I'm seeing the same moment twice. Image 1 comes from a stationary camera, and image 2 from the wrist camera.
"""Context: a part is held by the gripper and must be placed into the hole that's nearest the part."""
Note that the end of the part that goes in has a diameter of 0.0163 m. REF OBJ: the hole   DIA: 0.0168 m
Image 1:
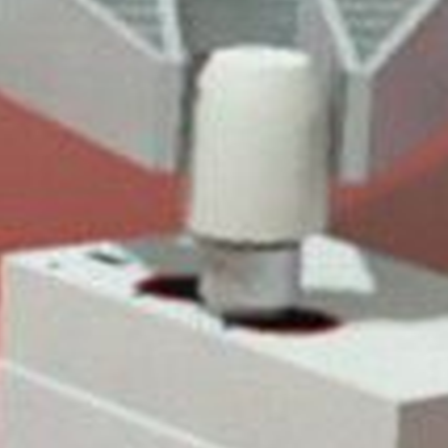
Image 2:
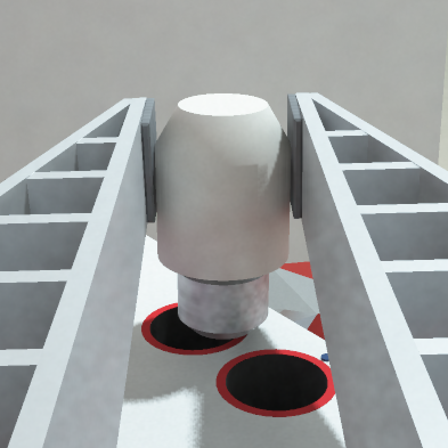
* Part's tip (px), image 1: [249, 308]
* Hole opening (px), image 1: [281, 320]
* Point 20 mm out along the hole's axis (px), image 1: [288, 197]
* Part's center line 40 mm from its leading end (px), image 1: [260, 62]
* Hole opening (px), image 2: [195, 326]
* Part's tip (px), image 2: [223, 324]
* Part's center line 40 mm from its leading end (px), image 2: [223, 109]
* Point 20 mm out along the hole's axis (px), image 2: [192, 226]
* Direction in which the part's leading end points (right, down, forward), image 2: [0.00, 0.94, 0.33]
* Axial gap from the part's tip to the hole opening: 1.3 mm
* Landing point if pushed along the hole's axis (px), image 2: [223, 330]
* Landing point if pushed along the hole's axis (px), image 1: [249, 316]

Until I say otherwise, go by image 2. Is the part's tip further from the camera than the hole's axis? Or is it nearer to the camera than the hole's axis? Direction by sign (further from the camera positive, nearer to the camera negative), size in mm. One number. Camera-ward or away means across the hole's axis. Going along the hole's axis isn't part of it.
-1.7

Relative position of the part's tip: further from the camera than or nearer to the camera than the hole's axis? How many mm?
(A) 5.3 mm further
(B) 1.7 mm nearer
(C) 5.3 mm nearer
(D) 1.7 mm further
B

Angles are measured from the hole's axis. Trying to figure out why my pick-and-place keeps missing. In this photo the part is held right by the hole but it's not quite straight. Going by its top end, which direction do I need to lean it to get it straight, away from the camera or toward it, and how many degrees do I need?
Toward the camera, 2°

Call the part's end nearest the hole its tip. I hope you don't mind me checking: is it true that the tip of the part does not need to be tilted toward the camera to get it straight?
Yes

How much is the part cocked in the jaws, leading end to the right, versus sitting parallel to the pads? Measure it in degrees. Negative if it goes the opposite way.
-2

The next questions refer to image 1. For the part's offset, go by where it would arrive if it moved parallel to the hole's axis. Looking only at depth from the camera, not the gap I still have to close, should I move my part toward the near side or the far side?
Toward the near side.

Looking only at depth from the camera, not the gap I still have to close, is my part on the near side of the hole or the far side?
It's on the far side.
